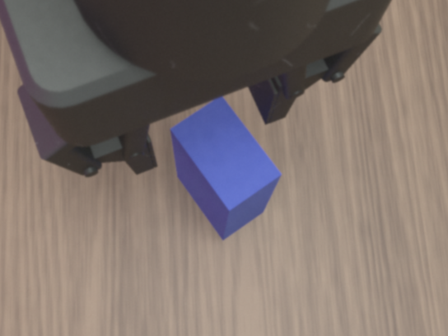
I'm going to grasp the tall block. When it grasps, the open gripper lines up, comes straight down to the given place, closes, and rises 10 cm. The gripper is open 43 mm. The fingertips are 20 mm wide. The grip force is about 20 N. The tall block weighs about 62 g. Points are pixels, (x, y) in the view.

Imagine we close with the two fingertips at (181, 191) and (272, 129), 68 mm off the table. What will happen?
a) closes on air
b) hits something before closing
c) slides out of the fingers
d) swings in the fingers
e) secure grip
e
